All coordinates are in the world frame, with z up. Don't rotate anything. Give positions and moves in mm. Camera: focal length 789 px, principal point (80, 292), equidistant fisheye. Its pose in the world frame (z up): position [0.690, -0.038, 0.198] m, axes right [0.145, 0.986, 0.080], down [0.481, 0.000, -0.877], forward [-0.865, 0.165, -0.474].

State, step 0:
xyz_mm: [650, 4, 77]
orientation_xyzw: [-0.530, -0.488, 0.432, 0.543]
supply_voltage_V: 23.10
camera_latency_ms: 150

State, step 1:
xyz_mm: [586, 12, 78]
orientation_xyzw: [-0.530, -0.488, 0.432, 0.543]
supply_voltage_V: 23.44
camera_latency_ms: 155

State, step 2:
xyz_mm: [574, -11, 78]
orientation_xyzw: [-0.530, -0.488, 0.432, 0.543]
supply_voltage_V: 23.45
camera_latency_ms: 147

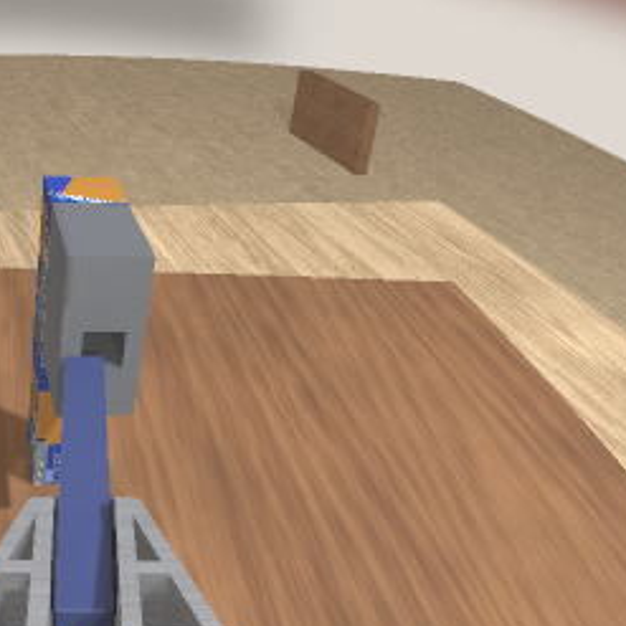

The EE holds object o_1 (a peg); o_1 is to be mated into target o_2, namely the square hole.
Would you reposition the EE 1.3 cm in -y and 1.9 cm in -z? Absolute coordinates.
[574, -24, 59]
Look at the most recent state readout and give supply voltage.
23.45 V
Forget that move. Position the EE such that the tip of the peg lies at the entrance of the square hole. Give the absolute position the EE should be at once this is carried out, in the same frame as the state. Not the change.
[573, -6, 84]
